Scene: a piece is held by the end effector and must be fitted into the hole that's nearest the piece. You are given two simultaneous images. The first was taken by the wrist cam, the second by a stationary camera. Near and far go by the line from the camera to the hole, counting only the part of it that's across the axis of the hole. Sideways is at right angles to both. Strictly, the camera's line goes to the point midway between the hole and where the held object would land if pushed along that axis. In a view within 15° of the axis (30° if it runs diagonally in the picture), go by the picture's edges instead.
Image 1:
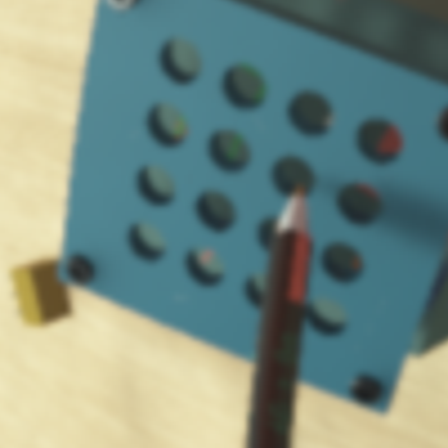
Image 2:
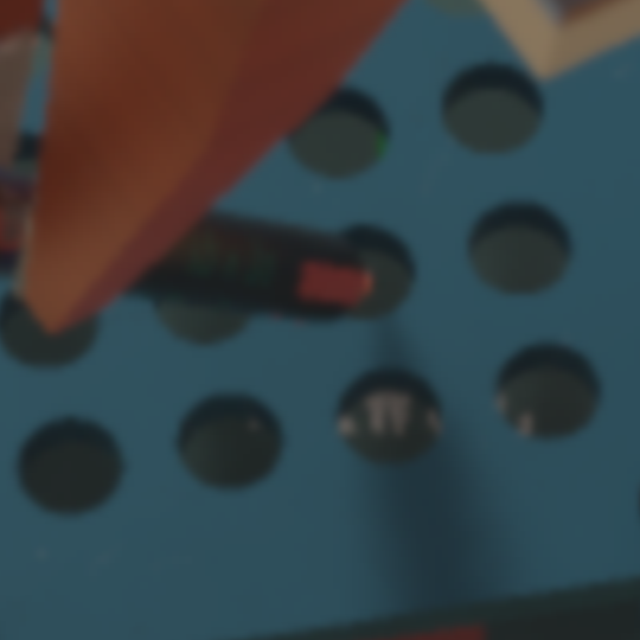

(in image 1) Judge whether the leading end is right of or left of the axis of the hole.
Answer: Right
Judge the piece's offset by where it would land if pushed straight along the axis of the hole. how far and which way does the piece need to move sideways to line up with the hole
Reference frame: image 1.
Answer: 2.1 mm left
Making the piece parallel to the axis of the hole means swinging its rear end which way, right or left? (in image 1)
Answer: Left
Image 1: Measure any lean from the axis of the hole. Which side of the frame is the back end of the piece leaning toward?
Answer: Right
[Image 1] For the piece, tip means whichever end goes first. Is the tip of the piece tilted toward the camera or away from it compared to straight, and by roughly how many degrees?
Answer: Toward the camera, 17.5°
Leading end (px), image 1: x=301, y=186
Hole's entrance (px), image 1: x=293, y=177
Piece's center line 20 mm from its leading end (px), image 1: x=286, y=283
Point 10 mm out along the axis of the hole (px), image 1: x=273, y=202
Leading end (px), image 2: x=370, y=285
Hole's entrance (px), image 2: x=363, y=272
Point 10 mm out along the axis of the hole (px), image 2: x=362, y=220
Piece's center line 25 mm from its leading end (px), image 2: x=259, y=266
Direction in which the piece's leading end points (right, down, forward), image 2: [0.32, 0.09, 0.94]
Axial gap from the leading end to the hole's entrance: 2.1 mm
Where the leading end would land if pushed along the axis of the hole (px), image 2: x=371, y=296
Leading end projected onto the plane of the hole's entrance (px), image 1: x=304, y=181
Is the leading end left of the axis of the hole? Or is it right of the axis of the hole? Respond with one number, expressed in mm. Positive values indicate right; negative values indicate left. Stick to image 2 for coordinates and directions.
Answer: +0.6
